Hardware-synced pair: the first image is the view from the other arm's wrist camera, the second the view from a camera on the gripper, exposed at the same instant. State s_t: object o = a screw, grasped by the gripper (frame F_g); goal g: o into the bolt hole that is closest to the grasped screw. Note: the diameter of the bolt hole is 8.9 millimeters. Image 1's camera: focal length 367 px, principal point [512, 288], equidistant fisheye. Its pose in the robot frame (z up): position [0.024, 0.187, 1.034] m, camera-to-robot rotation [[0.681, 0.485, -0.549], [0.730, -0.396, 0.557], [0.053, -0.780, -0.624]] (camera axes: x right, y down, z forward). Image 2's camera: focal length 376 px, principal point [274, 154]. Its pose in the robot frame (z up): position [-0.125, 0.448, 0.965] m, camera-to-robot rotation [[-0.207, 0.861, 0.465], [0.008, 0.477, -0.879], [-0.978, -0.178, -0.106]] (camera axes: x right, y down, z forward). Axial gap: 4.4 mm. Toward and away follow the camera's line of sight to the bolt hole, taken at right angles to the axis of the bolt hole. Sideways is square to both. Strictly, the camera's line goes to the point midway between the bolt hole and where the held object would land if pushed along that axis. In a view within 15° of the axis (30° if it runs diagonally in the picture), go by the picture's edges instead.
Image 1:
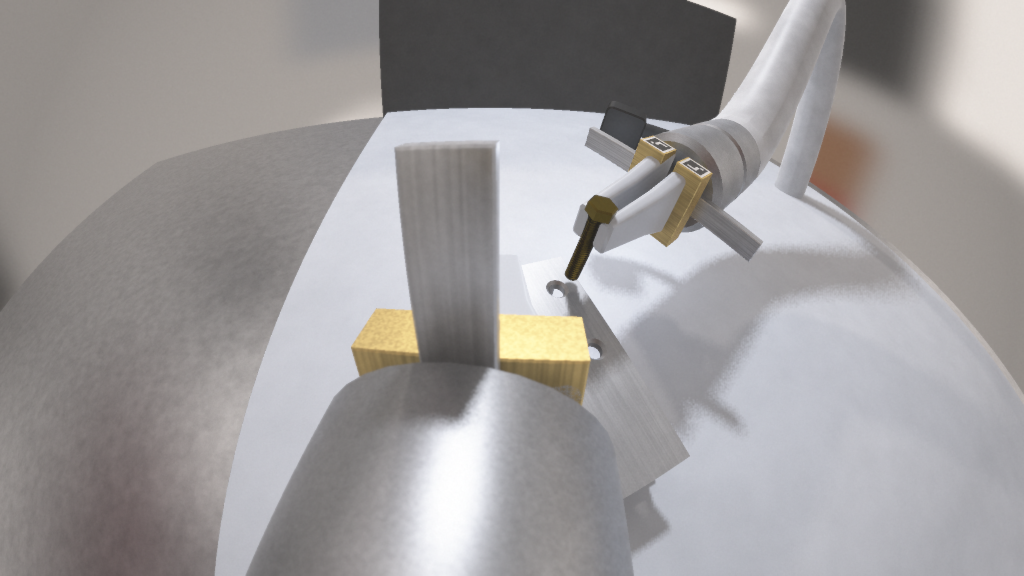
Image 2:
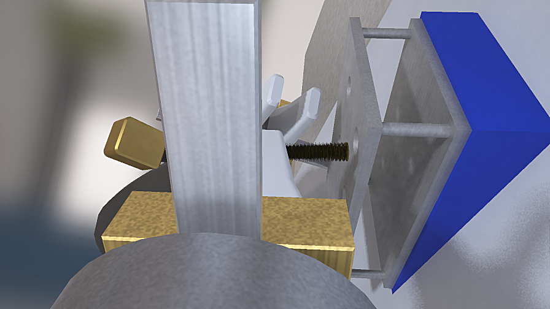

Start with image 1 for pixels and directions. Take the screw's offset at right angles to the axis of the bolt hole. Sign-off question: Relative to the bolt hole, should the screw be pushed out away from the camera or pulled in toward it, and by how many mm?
In toward the camera, 8.5 mm
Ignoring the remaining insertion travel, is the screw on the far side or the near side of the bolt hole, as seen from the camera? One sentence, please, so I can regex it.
It is on the far side.
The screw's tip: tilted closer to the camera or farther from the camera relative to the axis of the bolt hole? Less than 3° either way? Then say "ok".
ok
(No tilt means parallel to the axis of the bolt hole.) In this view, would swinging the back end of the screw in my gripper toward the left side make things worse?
No
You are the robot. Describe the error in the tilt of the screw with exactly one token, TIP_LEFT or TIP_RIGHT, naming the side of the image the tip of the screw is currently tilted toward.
TIP_LEFT
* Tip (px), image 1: [571, 275]
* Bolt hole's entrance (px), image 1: [557, 288]
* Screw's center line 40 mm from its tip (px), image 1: [597, 219]
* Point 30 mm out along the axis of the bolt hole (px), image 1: [572, 247]
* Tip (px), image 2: [347, 151]
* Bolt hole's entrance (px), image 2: [355, 141]
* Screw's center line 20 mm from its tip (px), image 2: [296, 152]
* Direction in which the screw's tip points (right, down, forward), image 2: [1.00, -0.01, -0.07]
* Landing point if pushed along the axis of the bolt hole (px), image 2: [359, 152]
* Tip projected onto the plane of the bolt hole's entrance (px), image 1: [569, 280]
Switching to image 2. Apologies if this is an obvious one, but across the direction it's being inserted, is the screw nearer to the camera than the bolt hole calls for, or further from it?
nearer
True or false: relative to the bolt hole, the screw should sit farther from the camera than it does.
True
